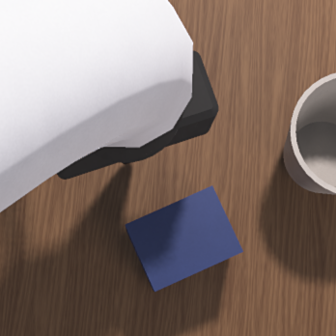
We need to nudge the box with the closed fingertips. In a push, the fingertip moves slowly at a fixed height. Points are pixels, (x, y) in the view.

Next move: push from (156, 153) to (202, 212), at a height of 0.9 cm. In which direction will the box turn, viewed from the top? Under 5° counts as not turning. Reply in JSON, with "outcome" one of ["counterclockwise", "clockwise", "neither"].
{"outcome": "clockwise"}
